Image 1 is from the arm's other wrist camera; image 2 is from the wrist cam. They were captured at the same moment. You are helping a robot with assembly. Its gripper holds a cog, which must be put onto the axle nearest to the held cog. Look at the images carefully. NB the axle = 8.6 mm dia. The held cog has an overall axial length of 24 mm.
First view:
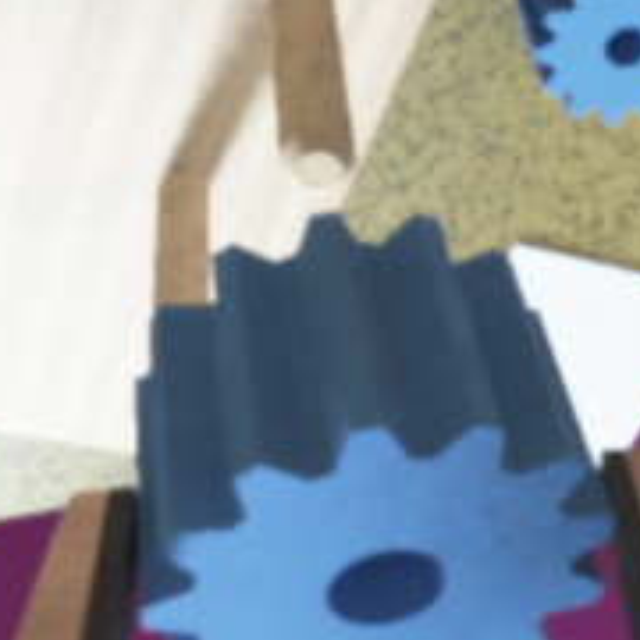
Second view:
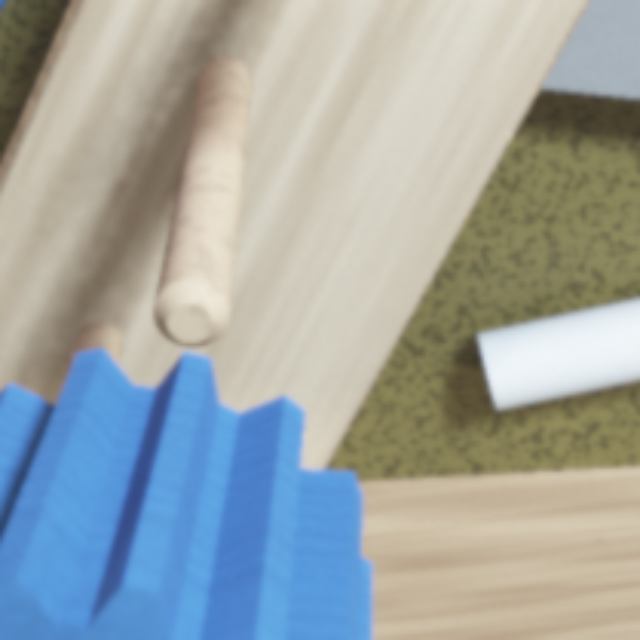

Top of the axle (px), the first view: [318, 172]
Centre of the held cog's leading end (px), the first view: [343, 367]
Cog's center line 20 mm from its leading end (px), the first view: [378, 546]
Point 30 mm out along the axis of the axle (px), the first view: [339, 368]
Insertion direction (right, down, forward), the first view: [-0.14, -0.62, 0.78]
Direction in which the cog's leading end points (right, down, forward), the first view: [-0.21, -0.63, 0.75]
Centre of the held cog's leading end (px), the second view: [153, 539]
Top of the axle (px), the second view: [190, 323]
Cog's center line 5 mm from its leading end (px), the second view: [142, 585]
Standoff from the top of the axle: 30.1 mm
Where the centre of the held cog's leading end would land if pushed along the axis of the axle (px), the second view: [186, 324]
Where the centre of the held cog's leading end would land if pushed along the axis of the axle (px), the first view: [322, 170]
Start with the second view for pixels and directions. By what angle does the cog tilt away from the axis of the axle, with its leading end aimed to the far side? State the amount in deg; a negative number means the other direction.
+0.9
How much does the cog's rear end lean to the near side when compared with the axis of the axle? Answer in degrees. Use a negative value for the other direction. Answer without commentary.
+0.9
